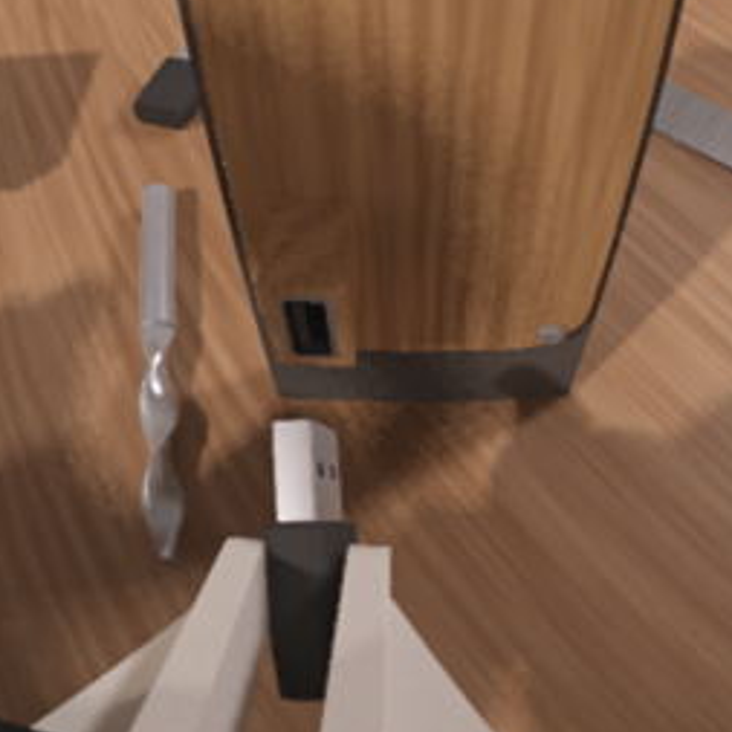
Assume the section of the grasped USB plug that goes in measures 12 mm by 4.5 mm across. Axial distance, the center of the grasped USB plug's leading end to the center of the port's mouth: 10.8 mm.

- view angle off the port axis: 58°
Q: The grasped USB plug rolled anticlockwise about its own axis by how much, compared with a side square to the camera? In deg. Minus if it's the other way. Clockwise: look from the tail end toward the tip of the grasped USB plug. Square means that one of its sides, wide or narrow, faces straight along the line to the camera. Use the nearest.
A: 16
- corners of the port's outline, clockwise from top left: (280, 300), (325, 301), (333, 356), (293, 354)
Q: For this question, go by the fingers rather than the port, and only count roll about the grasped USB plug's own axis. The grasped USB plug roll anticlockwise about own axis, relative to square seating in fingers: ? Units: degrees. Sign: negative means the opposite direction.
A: 9
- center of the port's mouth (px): (308, 329)
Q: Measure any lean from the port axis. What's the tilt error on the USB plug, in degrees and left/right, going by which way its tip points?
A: 8° left
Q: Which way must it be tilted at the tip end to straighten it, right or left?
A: right
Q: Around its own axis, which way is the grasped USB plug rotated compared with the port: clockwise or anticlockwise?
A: anticlockwise
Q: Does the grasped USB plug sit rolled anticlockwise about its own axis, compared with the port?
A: yes
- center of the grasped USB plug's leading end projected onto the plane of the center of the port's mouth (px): (312, 351)
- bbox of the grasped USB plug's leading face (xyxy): [271, 418, 336, 433]
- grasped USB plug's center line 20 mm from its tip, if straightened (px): (293, 583)
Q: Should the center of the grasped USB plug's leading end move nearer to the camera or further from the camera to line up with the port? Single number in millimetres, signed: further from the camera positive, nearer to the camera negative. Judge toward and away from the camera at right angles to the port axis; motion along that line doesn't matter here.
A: -5.3
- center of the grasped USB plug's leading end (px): (305, 426)
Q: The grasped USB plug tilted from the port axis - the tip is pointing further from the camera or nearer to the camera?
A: nearer
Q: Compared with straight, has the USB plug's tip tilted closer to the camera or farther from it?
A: Closer to the camera.
